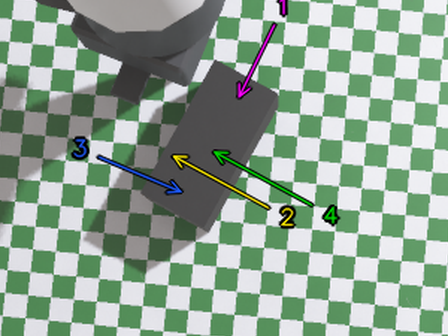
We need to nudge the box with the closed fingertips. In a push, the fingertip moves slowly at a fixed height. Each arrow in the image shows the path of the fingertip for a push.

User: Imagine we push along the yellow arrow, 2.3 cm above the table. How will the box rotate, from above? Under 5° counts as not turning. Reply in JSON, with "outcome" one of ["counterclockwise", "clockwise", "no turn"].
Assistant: {"outcome": "clockwise"}
